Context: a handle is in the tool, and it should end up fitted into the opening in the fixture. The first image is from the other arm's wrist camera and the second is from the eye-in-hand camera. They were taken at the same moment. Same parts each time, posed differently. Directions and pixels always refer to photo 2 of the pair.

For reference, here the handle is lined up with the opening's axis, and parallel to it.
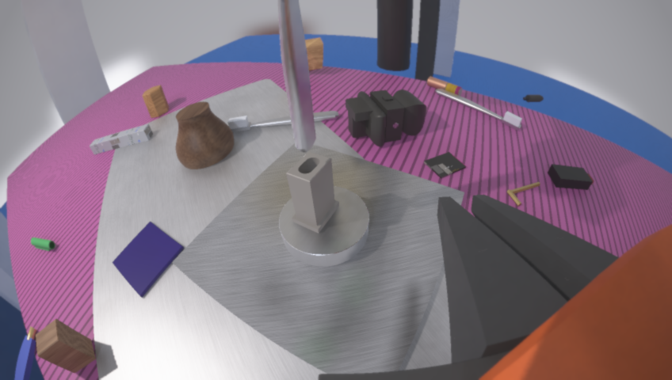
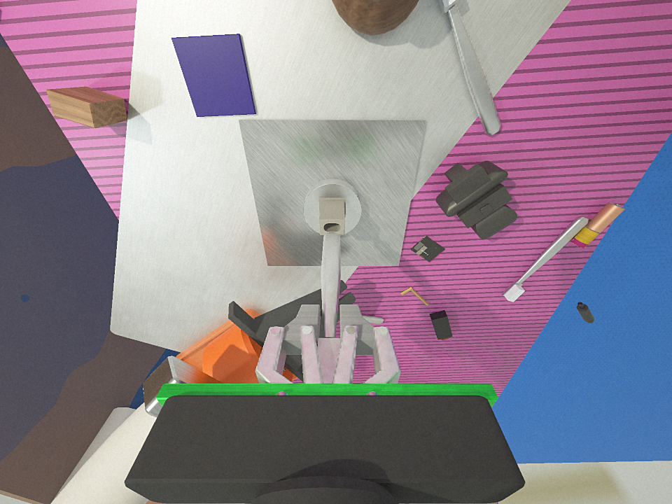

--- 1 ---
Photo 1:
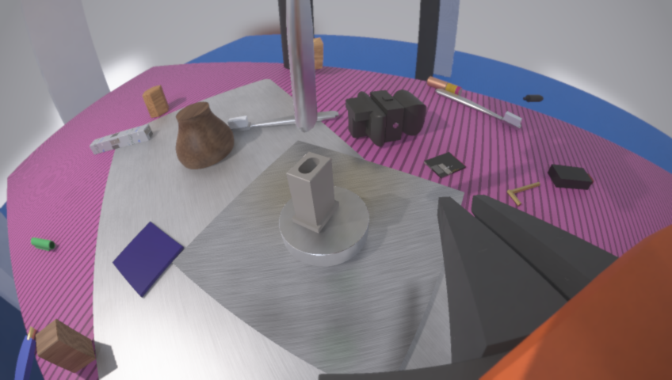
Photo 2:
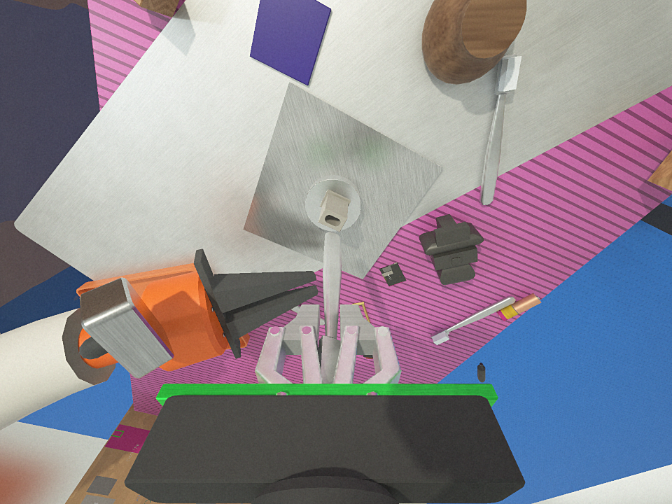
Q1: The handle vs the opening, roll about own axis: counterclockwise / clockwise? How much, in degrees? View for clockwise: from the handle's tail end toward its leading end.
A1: 1° clockwise

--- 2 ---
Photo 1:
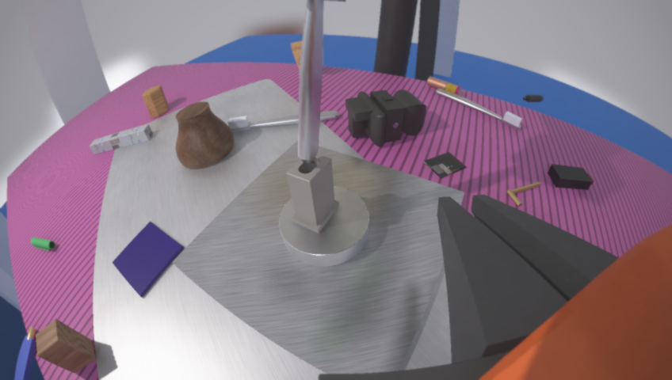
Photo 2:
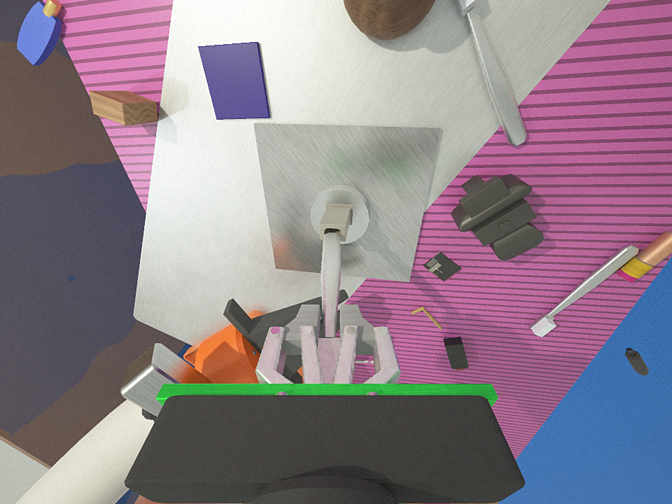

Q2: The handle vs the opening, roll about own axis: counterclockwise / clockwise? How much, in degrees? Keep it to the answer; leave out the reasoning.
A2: 0°

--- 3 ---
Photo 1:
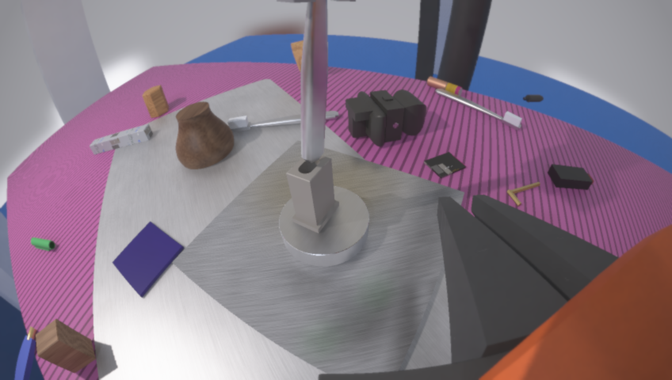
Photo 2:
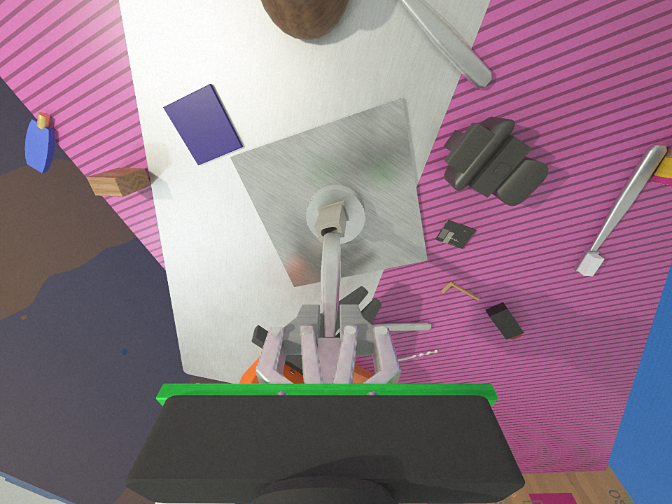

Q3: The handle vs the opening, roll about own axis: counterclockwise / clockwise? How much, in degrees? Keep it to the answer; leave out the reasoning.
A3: 18° clockwise

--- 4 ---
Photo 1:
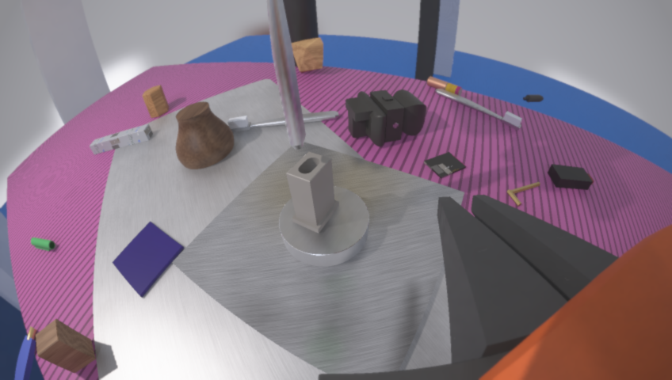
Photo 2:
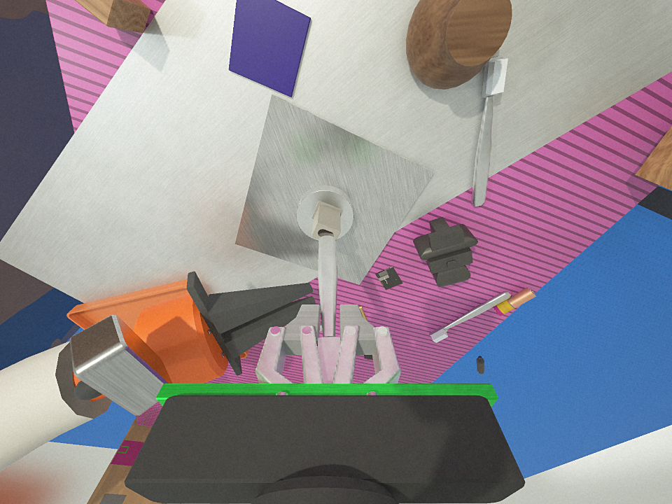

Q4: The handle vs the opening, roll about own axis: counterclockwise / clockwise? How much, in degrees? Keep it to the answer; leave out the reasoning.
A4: 24° counterclockwise

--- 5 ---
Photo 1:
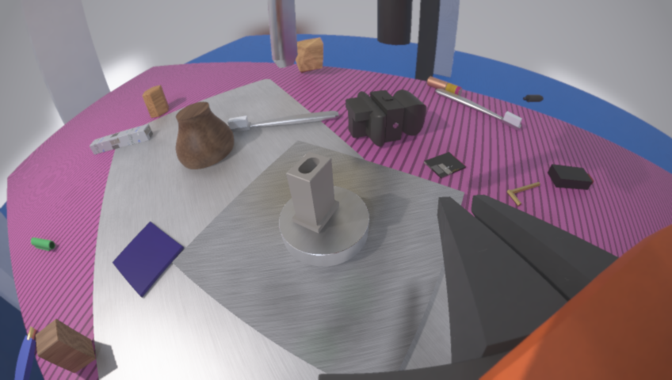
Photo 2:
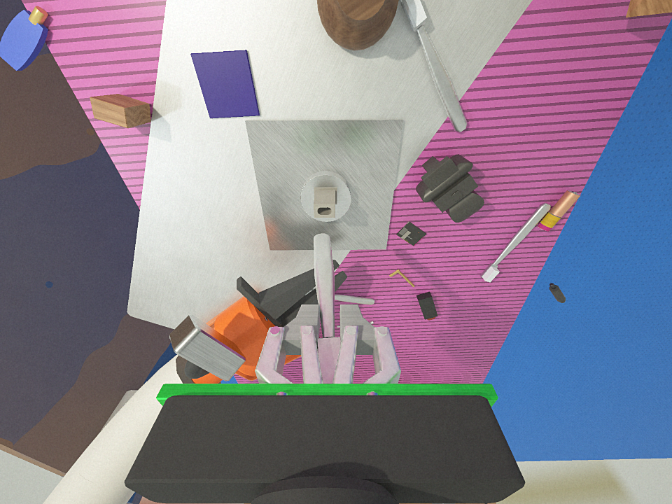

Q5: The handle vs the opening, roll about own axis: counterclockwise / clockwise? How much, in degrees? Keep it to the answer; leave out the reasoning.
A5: 0°
